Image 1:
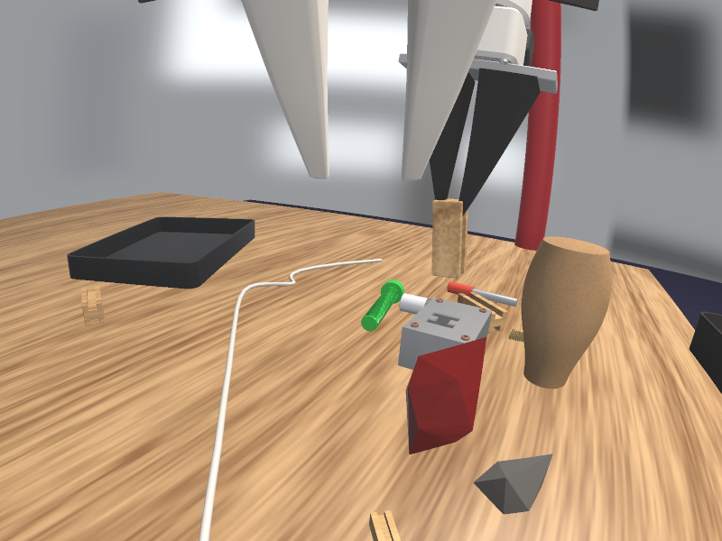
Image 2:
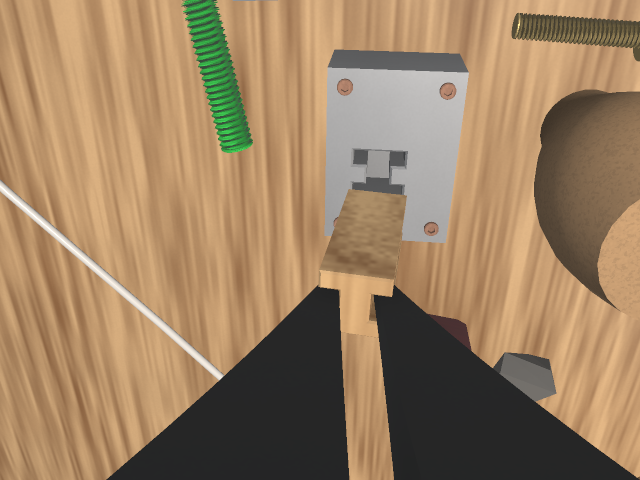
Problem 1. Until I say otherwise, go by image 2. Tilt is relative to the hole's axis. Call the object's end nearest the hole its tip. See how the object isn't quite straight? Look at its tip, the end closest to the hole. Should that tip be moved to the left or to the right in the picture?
Left
